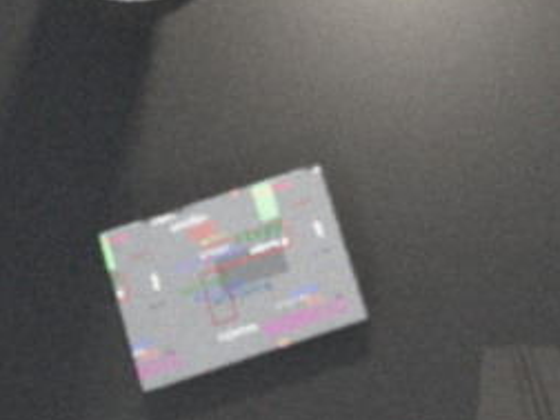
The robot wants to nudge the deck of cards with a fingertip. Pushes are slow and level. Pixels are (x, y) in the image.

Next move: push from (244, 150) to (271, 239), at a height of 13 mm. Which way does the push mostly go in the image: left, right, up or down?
down

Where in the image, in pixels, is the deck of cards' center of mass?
(237, 276)

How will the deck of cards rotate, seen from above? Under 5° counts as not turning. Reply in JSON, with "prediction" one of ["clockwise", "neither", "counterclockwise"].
{"prediction": "clockwise"}
